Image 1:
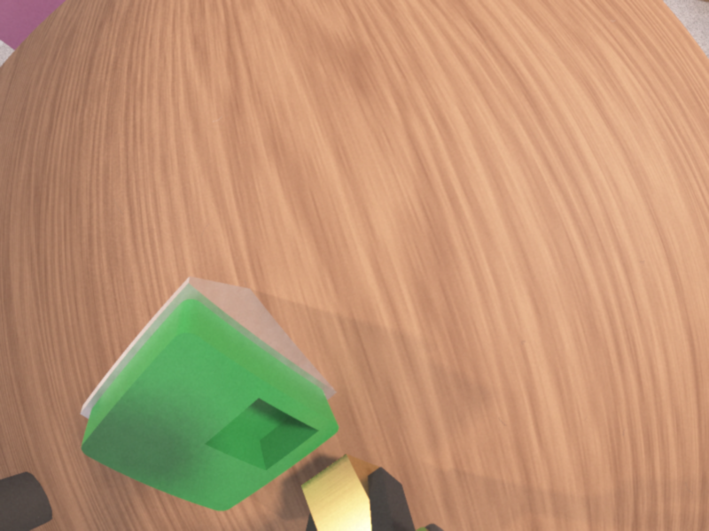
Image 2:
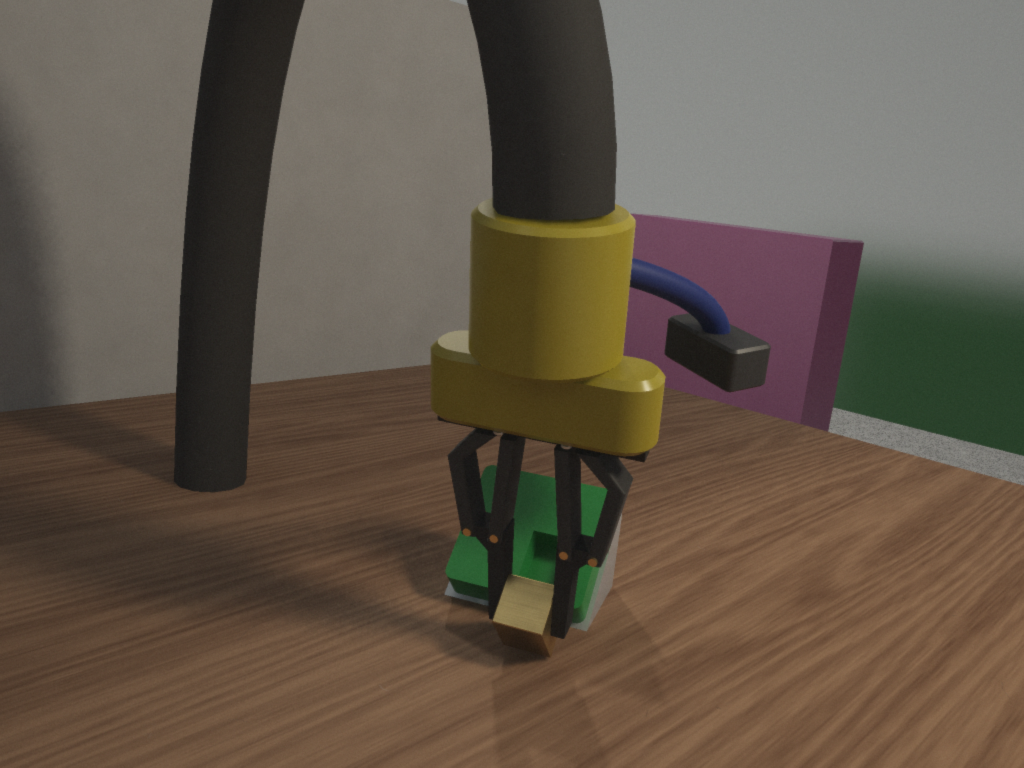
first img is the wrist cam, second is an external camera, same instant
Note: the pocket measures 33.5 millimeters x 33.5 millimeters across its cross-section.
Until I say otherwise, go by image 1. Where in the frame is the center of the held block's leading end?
[341, 475]
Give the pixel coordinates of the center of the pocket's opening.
[262, 438]
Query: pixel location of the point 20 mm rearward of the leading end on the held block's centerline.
[357, 510]
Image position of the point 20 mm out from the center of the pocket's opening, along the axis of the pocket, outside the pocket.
[271, 478]
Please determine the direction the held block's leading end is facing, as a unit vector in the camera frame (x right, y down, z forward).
[-0.37, -0.40, 0.84]
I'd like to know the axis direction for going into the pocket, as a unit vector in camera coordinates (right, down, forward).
[-0.35, -0.38, 0.86]
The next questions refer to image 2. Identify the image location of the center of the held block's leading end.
[534, 627]
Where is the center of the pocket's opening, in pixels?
[552, 561]
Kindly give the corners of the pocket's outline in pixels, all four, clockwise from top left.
[533, 530], [587, 542], [571, 594], [516, 580]
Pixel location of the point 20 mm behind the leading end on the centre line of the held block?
[529, 615]
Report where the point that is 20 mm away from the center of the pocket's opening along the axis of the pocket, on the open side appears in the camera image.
[548, 546]
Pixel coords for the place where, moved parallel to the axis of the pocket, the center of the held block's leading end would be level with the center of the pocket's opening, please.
[536, 632]
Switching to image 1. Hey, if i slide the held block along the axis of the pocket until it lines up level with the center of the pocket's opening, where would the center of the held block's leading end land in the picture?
[336, 464]
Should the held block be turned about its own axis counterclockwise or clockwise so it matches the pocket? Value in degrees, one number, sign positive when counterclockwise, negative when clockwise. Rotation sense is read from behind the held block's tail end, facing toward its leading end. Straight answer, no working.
0
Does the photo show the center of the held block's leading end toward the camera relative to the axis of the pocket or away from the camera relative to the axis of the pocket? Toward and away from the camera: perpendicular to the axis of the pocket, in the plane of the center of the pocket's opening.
away
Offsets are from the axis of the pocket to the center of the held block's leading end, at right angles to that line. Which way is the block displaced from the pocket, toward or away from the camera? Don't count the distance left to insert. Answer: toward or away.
away
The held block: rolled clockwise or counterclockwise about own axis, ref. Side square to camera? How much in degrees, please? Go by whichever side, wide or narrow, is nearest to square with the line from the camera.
28° counterclockwise
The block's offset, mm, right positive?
27.5 mm
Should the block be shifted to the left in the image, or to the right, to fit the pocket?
It should be shifted to the left.
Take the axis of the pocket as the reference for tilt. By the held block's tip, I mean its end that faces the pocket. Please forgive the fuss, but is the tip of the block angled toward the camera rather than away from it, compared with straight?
Yes
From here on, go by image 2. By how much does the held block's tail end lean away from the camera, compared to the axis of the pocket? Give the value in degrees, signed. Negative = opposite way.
-2
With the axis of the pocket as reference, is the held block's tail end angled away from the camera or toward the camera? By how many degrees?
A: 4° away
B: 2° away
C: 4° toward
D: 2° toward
D
